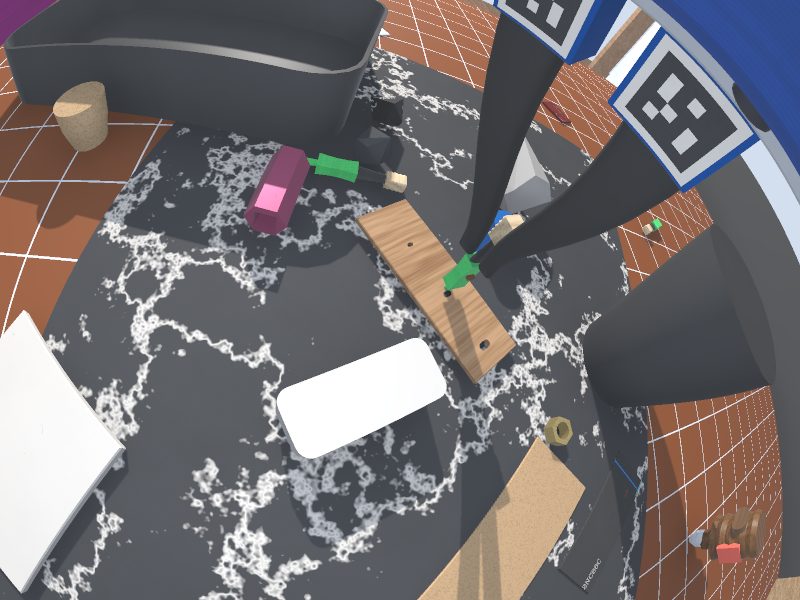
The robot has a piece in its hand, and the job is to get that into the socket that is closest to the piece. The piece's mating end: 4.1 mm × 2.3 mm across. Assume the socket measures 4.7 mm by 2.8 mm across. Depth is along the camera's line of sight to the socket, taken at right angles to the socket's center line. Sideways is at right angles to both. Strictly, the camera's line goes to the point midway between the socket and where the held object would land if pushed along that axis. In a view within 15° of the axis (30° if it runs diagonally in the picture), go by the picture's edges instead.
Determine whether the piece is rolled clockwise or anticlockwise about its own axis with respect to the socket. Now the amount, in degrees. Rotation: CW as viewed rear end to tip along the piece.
Unclear from this view: probably between 31 deg clockwise and 3 deg anticlockwise. A closer look or another angle would help.
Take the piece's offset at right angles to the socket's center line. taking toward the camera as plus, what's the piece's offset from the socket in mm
-3 mm
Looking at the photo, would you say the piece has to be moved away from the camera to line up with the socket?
No
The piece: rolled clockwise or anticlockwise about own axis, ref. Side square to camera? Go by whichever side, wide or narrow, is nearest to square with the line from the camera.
clockwise
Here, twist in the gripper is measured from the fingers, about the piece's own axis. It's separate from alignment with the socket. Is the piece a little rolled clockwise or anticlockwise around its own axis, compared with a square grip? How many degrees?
Hard to tell from this view: probably between 41 deg clockwise and 8 deg clockwise. I'd look again from closer, or from another side.
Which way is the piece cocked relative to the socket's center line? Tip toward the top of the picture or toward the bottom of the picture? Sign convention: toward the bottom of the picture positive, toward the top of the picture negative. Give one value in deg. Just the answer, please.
0
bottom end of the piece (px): (447,287)
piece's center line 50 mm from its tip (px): (511,226)
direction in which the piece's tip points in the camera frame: [-0.35, 0.40, 0.84]
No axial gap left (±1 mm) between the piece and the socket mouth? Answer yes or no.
yes
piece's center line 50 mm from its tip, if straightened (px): (511,226)
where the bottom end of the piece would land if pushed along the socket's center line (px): (447,287)
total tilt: 0 deg
